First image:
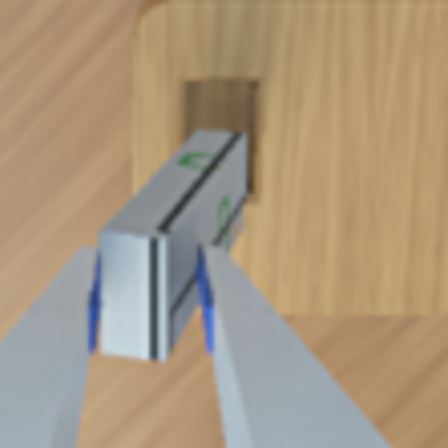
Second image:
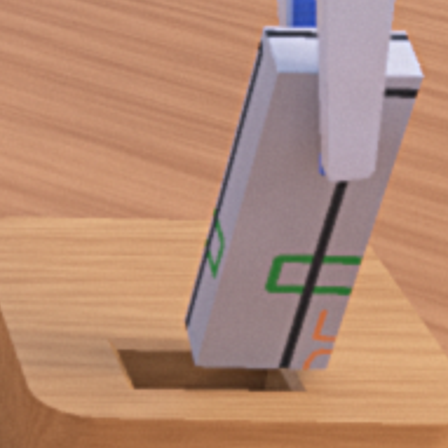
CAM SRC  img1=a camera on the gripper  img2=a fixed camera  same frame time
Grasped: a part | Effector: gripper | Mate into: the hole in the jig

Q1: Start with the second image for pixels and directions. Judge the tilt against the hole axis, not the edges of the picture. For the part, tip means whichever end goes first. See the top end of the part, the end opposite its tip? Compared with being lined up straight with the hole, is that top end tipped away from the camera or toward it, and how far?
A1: Toward the camera, 17 degrees.
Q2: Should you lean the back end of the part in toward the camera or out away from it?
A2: away
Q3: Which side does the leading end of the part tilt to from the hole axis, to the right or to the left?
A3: Left
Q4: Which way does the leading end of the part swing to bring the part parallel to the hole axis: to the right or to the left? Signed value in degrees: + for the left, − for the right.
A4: -6
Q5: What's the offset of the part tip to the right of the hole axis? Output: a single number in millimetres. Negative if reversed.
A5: 8
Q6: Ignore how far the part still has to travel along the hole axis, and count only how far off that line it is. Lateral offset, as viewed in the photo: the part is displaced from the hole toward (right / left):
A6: Right
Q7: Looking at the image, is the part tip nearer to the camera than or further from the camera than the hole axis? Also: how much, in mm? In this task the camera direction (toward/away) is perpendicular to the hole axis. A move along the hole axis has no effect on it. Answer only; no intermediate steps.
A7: Further, 2 mm
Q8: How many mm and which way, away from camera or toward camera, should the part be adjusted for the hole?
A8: 2 mm toward the camera.
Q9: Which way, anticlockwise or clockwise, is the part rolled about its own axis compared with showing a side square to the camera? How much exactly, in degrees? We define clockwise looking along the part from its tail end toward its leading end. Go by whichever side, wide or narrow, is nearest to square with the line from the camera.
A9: Anticlockwise, 22 deg
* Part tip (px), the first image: (221, 178)
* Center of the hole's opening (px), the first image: (221, 140)
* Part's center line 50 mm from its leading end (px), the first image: (156, 265)
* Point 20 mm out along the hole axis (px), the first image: (227, 167)
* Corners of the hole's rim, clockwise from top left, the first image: (186, 82), (258, 82), (254, 196), (185, 196)
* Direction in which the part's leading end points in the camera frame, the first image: [0.30, -0.27, 0.91]
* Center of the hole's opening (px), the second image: (205, 364)
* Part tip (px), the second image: (254, 345)
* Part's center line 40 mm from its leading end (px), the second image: (307, 167)
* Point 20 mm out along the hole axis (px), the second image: (220, 259)
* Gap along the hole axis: 4 mm
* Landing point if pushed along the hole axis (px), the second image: (251, 365)
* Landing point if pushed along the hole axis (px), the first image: (220, 173)
